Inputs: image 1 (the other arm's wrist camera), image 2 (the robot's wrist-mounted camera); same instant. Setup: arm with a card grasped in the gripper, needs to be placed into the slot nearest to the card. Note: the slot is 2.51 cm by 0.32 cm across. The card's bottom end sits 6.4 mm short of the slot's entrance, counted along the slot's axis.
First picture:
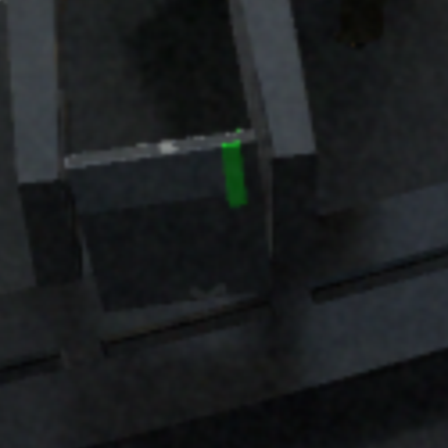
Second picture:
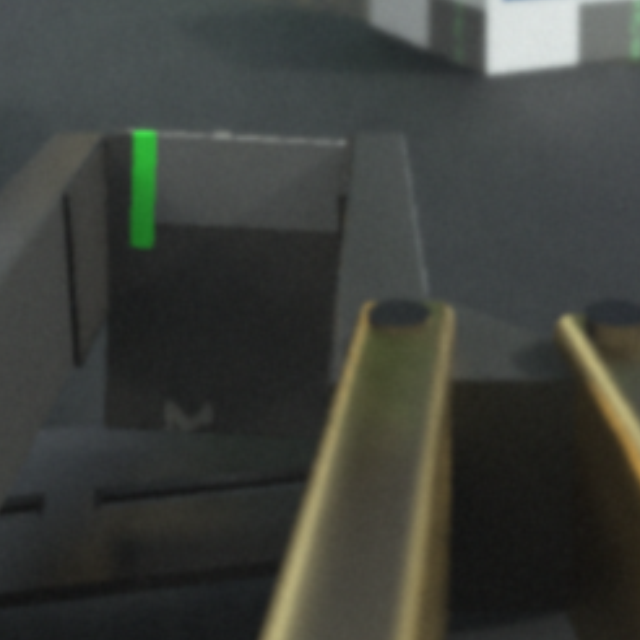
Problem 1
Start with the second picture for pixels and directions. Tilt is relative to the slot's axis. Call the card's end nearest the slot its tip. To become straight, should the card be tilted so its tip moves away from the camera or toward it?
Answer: It should be tilted so its tip moves away from the camera.
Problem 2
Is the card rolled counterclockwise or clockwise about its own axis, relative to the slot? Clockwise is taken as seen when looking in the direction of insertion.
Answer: clockwise
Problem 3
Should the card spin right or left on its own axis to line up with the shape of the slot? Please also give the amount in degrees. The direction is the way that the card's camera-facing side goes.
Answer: 11.2° right
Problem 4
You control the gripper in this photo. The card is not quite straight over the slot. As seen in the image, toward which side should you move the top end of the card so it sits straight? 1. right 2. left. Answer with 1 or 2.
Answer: 2
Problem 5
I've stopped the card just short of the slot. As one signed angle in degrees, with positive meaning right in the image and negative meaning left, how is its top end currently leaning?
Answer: 4.3°
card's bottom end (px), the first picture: (187, 296)
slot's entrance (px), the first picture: (190, 325)
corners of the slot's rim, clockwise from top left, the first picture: (103, 339), (268, 296), (275, 311), (109, 355)
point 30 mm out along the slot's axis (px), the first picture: (177, 173)
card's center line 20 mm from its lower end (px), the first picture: (171, 208)
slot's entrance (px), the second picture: (219, 485)
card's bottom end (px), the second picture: (218, 430)
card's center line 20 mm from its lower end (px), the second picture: (225, 247)
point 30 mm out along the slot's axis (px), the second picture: (209, 222)
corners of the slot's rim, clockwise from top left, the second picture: (100, 490), (332, 465), (337, 480), (100, 505)
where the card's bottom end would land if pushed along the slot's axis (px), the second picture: (220, 484)
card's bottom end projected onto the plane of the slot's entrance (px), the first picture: (190, 326)
